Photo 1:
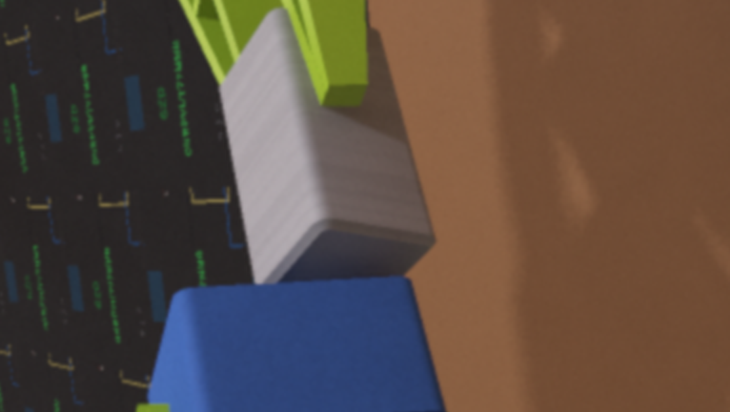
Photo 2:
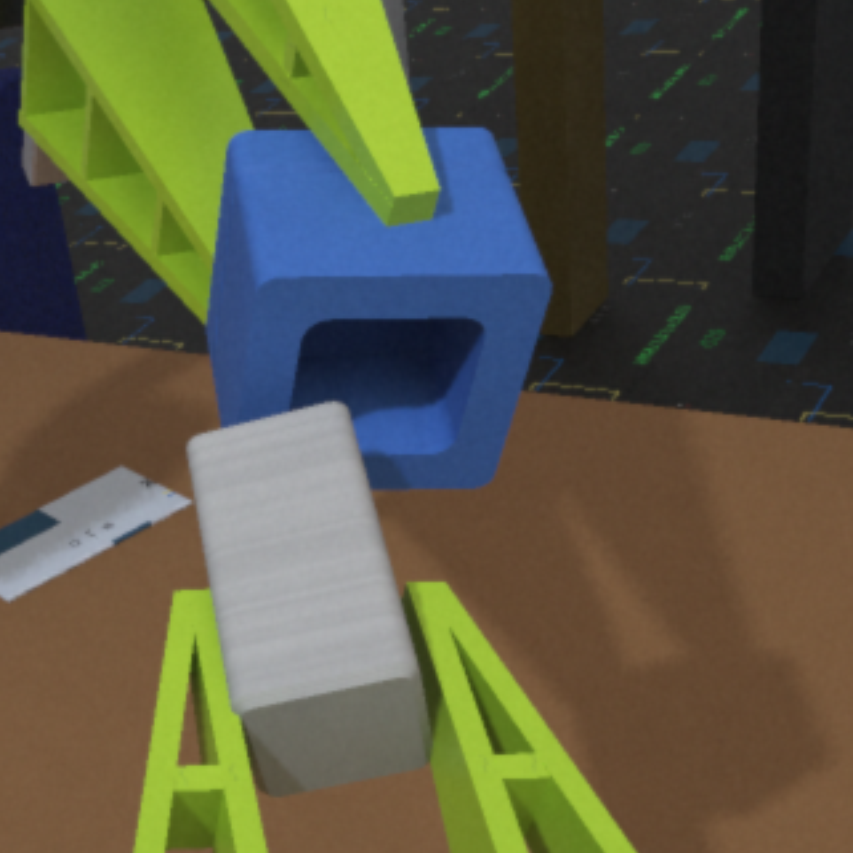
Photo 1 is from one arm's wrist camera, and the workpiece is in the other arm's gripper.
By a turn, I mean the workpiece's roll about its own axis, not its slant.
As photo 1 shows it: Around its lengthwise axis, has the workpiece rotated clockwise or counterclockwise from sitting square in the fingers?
clockwise

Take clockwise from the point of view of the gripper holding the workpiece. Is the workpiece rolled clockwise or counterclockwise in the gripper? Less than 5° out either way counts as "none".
counterclockwise

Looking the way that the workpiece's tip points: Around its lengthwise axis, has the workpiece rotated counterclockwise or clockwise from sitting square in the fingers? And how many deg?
counterclockwise, 17.0°
